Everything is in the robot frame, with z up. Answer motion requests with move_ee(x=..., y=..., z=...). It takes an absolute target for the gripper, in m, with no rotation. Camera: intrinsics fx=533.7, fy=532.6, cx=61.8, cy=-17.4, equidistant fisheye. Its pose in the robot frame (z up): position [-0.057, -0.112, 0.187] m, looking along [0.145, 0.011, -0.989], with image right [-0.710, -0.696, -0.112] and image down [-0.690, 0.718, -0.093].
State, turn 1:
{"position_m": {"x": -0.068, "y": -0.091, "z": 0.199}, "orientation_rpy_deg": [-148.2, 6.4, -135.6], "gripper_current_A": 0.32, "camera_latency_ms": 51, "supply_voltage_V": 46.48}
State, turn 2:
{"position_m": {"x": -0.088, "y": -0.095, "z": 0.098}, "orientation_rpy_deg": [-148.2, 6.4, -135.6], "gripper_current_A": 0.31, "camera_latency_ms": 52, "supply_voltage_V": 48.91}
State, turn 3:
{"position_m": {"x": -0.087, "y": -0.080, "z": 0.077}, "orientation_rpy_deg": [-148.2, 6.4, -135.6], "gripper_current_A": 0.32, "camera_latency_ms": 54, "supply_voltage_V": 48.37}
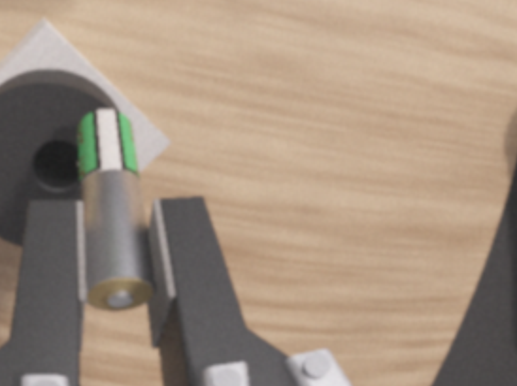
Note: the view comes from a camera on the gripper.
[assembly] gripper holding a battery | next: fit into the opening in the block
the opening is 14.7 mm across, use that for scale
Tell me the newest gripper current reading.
0.32 A
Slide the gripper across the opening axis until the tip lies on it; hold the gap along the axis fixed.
move_ee(x=-0.088, y=-0.062, z=0.077)
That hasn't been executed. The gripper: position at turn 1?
{"x": -0.068, "y": -0.091, "z": 0.199}
